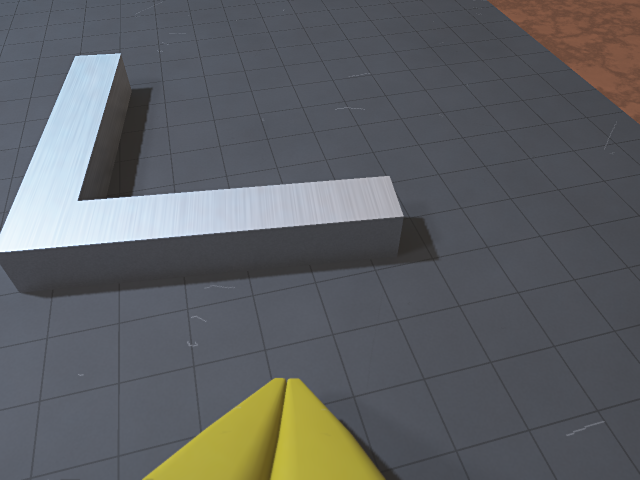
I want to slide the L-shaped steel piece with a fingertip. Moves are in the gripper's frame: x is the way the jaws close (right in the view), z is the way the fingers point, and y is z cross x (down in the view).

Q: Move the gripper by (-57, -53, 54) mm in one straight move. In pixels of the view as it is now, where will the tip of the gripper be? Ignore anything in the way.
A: (140, 186)

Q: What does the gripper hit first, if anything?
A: The L-shaped steel piece

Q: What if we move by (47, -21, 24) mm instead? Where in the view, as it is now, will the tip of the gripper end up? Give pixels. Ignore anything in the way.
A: (442, 303)

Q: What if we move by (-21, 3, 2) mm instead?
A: (213, 401)

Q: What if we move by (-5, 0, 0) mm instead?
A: (268, 398)
